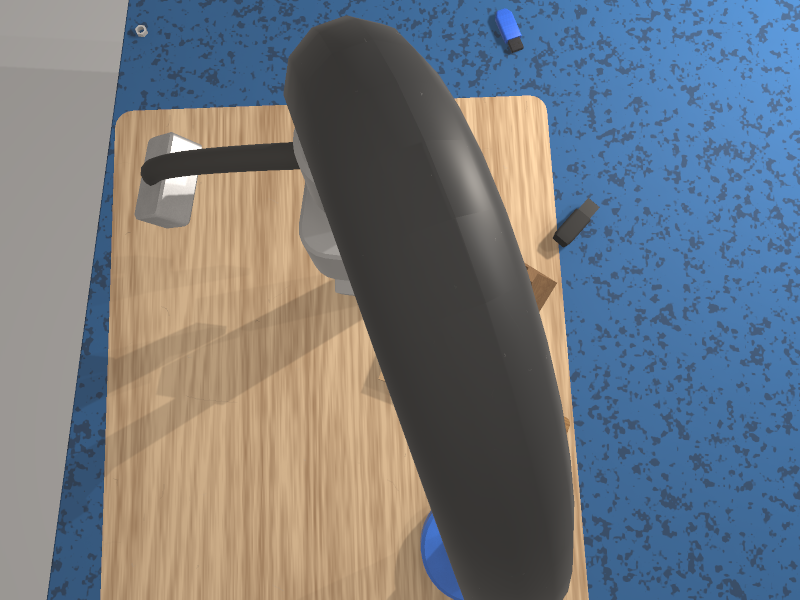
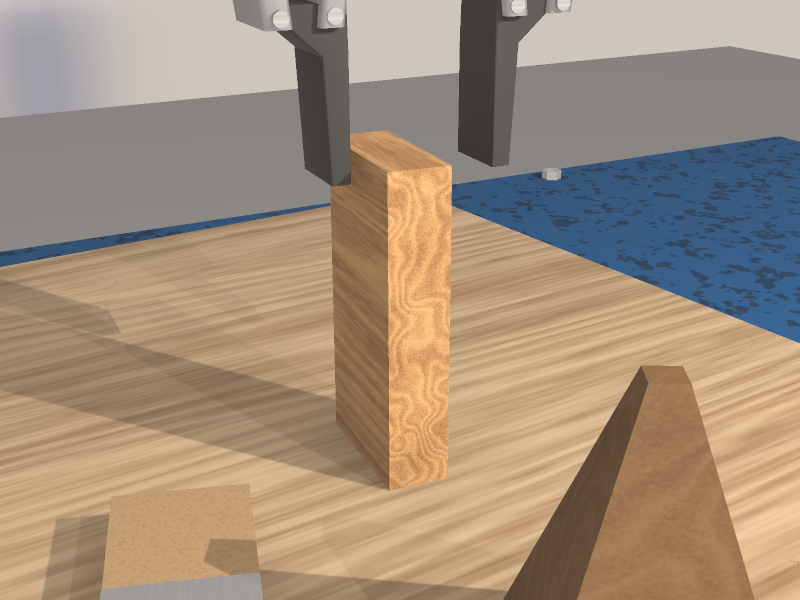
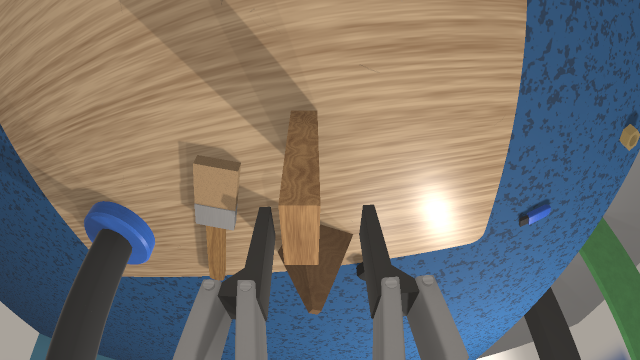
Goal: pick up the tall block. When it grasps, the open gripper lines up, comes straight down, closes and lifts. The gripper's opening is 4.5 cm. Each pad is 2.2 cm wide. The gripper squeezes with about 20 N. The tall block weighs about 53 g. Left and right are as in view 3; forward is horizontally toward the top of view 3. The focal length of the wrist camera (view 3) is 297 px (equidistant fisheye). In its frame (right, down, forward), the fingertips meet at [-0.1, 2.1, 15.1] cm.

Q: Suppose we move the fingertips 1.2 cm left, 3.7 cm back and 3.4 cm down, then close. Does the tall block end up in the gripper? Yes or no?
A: Yes
